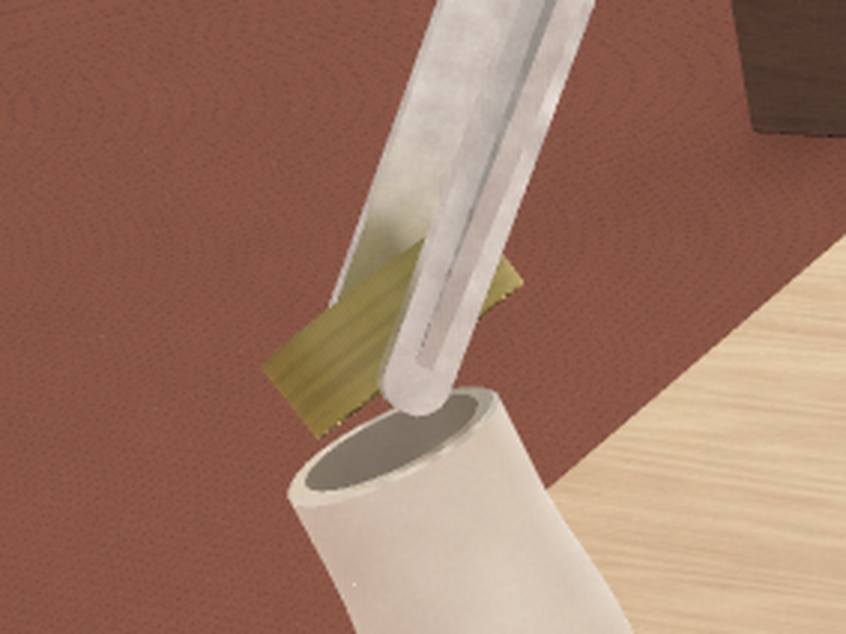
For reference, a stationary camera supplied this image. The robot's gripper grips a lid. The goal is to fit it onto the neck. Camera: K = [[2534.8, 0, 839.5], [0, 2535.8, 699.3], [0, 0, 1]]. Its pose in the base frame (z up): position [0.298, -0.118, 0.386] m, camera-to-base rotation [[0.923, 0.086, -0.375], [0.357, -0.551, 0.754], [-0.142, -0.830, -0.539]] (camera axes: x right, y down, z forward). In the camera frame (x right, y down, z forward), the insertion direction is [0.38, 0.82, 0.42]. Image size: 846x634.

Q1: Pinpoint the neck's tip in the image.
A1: (391, 442)
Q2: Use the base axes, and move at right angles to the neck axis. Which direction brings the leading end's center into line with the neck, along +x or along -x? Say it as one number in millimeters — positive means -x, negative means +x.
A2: 8.9
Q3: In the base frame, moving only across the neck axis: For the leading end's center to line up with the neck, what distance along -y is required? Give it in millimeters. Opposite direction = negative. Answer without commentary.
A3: 6.1
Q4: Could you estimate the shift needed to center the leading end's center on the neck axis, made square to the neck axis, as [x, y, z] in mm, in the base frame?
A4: [-8.9, -6.1, -2.4]
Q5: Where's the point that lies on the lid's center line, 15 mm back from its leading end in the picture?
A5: (367, 291)
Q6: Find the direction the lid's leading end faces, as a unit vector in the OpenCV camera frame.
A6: [0.59, 0.78, 0.19]
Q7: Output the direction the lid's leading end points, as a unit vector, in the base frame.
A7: [0.54, -0.08, -0.83]
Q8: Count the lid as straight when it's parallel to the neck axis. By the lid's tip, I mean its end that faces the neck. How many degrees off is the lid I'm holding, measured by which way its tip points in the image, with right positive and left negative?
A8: 11°
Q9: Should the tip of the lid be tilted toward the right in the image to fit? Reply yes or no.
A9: no
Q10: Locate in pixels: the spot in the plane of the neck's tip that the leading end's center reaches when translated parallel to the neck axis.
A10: (448, 415)
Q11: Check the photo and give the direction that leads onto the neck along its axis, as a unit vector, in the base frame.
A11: [0.26, 0.00, -0.97]
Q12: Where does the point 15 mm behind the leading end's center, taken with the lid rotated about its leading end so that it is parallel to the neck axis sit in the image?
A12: (382, 284)
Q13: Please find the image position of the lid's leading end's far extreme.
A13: (426, 360)
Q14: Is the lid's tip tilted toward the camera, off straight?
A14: Yes.
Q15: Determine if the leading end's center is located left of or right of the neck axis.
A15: right
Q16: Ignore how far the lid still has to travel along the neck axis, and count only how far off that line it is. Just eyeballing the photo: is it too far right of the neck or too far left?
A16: It's too far right.
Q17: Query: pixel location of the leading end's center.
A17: (421, 361)
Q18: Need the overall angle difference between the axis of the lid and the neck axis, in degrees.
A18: 19 deg
